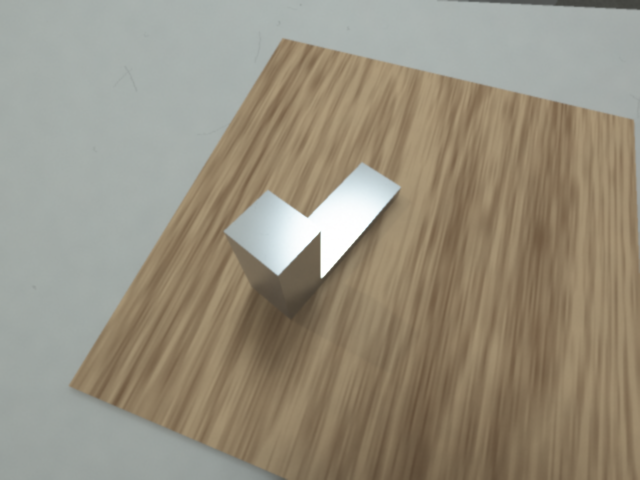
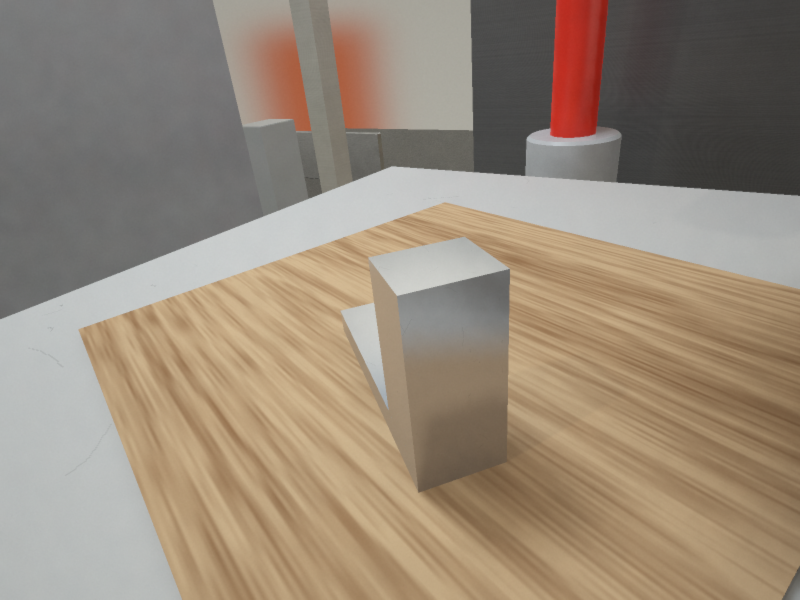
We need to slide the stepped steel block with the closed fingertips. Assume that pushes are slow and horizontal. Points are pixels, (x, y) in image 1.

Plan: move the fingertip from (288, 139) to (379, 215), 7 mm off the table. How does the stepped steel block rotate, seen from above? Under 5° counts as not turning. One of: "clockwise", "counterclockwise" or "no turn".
clockwise

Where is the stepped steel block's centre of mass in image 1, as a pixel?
(304, 246)
